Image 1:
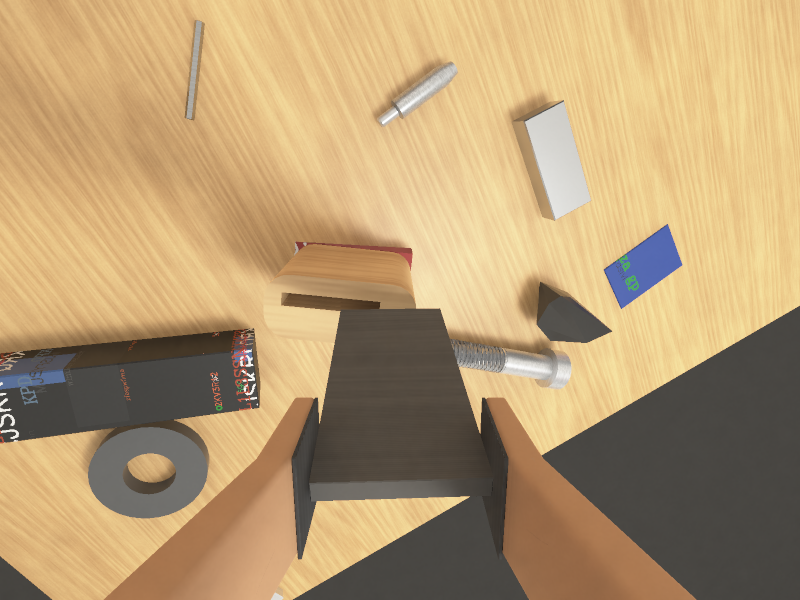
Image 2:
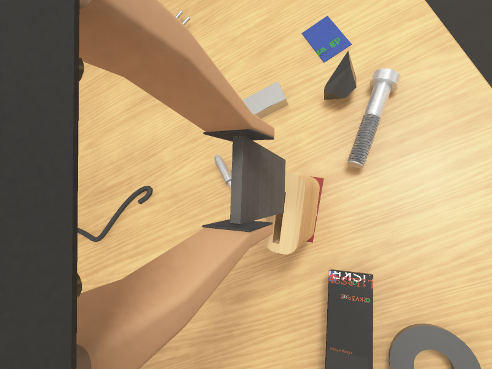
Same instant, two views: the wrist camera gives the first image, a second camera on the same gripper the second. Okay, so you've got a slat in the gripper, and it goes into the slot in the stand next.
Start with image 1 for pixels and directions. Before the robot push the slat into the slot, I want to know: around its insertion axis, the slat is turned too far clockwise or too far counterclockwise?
Too far counterclockwise
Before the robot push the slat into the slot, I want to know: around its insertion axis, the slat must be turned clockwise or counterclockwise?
Clockwise
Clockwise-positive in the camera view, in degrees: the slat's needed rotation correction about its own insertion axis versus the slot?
6°
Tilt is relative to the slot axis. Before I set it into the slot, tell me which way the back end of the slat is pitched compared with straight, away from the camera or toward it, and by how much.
Away from the camera by 4°
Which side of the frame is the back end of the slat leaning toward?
Right
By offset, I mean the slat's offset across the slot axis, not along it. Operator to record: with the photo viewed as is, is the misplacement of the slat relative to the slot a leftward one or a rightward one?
Rightward
